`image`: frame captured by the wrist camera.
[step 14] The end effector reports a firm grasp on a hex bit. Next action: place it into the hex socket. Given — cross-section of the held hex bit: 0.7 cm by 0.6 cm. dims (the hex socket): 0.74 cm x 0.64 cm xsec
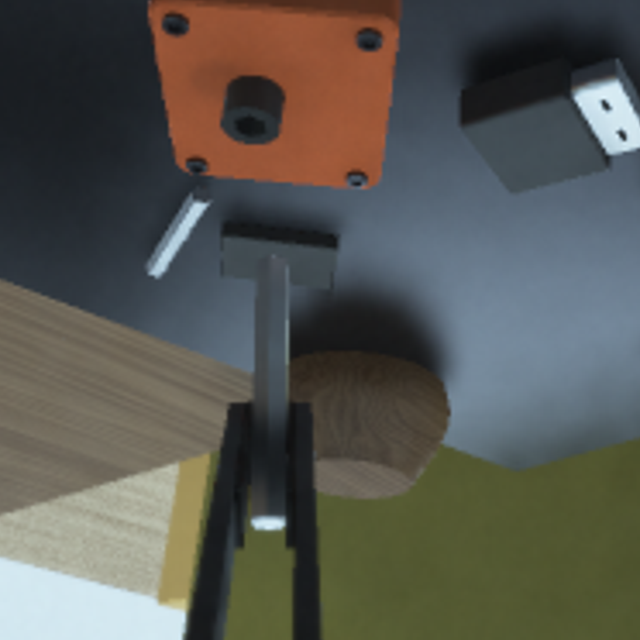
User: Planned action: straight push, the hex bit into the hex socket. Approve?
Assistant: No. Tilt the hex bit's tail end 6° left and 4° away from the camera, pivoting on its tip. Roll it 6° clockwise, as seen from its tail end. Move the hex bit 8.4 mm left and 4.3 mm towards the camera. Then push it straight in.
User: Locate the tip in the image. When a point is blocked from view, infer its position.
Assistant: (272, 262)
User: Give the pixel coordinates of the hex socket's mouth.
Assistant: (250, 126)
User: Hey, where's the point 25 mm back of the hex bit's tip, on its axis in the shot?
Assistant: (271, 375)
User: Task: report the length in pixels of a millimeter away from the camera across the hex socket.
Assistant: 3.0
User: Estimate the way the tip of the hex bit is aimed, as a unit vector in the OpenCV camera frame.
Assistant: [0.00, -0.87, 0.50]
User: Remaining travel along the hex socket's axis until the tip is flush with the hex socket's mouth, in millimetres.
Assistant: 28.8 mm
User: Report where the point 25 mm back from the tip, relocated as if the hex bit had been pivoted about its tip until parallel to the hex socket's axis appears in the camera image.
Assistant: (257, 377)
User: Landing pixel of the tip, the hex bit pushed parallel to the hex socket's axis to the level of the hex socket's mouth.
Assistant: (288, 145)
